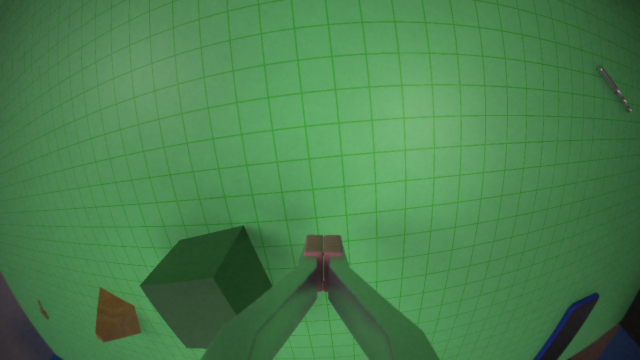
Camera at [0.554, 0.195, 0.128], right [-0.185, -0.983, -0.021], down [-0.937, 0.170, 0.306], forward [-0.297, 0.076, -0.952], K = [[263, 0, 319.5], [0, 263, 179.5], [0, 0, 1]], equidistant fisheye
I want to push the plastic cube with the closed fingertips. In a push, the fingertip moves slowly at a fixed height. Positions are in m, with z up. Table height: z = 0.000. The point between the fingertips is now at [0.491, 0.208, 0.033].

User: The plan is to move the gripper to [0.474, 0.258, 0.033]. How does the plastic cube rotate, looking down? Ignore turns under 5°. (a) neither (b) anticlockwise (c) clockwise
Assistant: a

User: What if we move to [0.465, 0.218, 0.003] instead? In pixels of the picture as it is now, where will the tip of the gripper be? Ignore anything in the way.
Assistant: [313, 264]
